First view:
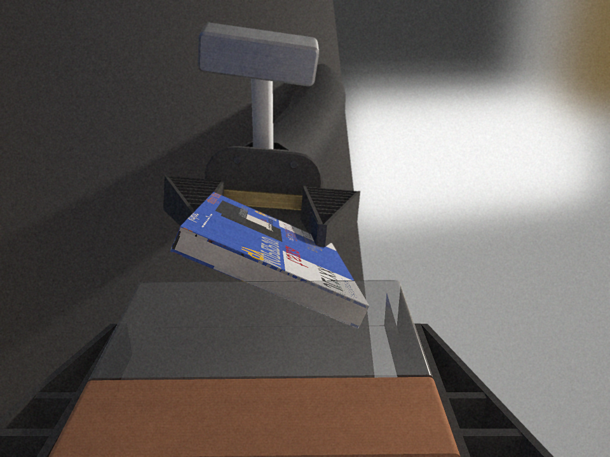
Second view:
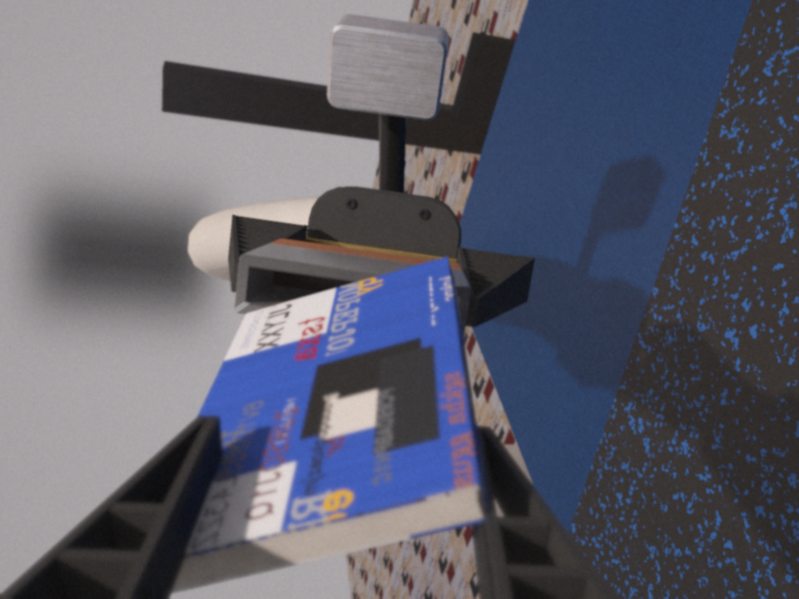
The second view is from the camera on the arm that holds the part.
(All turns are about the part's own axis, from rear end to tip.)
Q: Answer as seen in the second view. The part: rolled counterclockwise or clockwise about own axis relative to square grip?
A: Counterclockwise

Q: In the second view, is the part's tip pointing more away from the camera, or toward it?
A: Away

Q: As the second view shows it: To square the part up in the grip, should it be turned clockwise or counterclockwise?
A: Clockwise
